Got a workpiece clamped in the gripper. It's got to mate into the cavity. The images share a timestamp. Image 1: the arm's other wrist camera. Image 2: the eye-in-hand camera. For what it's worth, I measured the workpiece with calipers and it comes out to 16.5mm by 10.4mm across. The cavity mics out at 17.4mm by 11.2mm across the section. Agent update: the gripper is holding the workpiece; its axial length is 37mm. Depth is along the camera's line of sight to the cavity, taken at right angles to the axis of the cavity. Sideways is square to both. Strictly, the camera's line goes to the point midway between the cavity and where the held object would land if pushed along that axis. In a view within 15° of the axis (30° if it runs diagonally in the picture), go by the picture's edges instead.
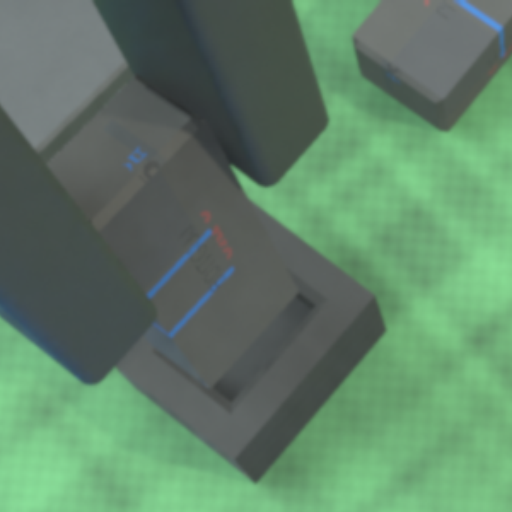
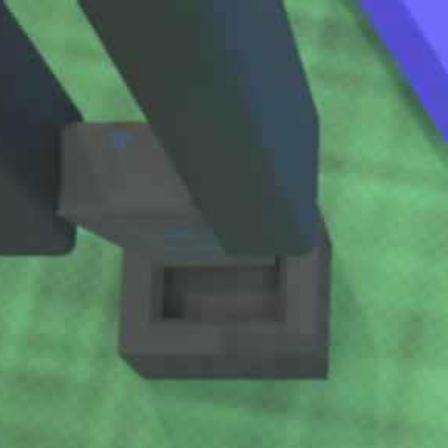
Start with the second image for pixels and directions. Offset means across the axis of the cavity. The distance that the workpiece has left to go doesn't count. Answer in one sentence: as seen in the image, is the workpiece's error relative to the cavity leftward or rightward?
Its error is rightward.
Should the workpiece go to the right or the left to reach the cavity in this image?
The left
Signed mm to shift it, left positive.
3.5 mm
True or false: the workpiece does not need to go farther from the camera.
True
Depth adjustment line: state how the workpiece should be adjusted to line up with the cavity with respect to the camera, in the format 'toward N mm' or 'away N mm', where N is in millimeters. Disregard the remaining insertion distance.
toward 1.4 mm
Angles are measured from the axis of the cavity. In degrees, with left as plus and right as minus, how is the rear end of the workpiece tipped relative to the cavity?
+8°
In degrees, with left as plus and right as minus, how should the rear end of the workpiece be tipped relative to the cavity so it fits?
-8°
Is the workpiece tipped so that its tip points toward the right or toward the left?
Its tip points toward the right.
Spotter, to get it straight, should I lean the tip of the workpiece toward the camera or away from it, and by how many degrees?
Toward the camera, 7°
